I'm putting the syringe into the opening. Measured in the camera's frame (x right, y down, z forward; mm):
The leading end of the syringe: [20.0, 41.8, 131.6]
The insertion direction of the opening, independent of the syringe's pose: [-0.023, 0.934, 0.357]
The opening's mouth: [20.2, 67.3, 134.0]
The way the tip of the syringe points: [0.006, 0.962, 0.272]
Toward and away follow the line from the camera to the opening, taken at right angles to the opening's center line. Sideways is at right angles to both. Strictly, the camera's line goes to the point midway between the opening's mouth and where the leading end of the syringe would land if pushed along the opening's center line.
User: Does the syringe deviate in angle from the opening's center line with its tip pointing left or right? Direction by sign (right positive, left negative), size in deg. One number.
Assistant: 2.7
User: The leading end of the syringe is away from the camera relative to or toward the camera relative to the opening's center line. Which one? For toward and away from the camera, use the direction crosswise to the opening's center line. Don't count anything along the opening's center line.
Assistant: away
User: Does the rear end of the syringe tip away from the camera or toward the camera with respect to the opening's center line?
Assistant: away
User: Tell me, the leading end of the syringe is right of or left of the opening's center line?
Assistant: left
